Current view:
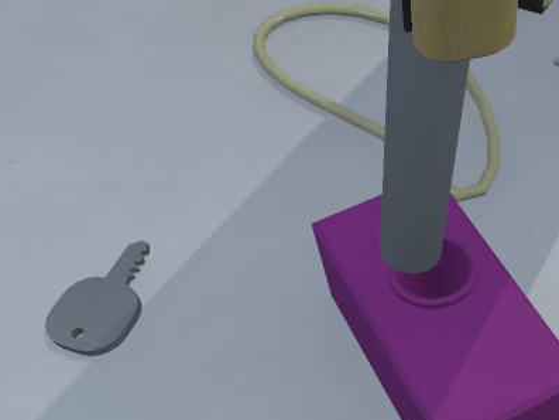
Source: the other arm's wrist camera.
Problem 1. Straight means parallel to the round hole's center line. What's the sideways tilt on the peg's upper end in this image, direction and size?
Right, 7.3°

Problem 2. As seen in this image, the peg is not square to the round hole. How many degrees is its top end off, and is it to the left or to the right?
7.3 degrees, to the right

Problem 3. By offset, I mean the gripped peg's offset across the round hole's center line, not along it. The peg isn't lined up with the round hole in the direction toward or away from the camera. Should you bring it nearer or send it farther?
Nearer

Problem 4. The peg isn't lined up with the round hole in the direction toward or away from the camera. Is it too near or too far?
Too far

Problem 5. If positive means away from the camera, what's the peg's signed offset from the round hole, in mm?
+2.6 mm

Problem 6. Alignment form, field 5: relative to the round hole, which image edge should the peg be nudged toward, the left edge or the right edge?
Right edge

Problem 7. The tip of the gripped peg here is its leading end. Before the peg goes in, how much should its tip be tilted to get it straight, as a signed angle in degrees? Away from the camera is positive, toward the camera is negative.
+4.5°

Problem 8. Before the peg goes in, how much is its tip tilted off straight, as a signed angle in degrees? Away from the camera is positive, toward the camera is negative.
-4.5°
